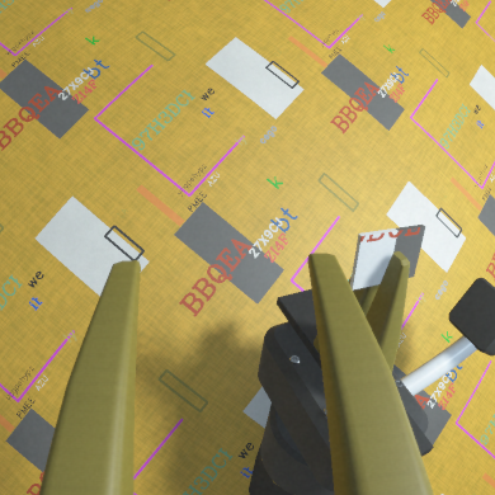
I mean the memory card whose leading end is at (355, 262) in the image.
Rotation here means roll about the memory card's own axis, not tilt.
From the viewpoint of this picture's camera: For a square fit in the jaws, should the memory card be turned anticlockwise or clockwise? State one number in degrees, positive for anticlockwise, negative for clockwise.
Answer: -8

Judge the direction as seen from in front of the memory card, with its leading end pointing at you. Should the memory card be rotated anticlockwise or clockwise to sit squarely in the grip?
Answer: clockwise

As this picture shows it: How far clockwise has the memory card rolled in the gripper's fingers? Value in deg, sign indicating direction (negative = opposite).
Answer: -8
